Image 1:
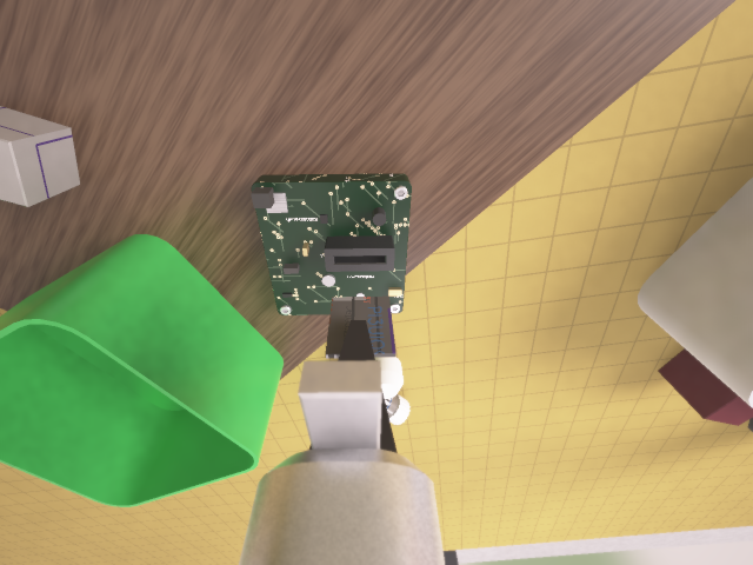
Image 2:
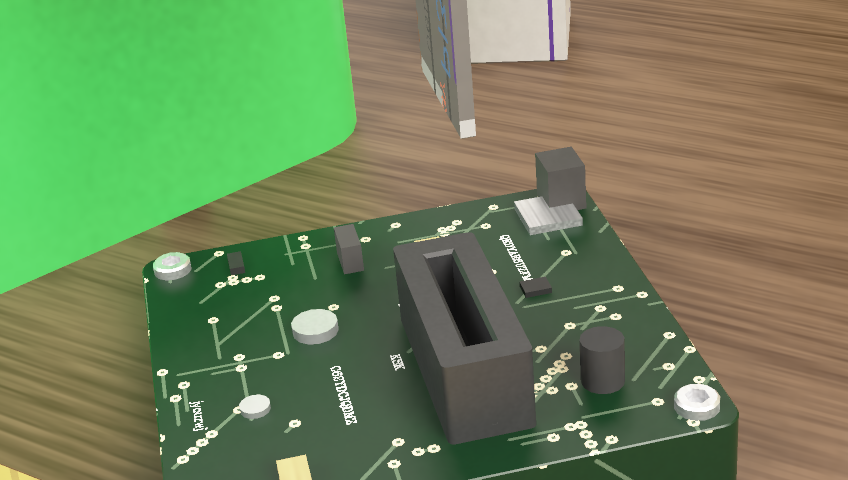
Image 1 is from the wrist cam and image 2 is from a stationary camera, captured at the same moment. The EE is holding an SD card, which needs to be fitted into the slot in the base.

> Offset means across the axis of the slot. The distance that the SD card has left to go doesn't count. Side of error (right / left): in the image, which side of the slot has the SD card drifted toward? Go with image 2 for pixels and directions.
Right

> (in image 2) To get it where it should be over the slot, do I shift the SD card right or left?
left
